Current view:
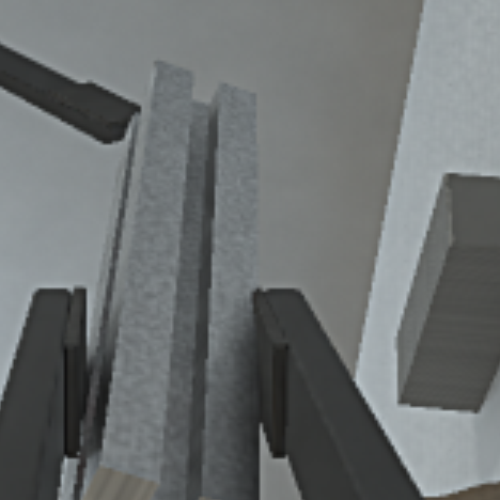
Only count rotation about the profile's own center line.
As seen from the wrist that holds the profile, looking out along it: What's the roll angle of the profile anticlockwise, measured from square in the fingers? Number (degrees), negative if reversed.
-19.1

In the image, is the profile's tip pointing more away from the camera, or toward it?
Away

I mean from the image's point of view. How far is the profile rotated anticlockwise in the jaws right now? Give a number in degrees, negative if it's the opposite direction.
-19.1

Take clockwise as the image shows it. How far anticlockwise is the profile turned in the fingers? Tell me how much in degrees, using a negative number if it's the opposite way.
-19.1
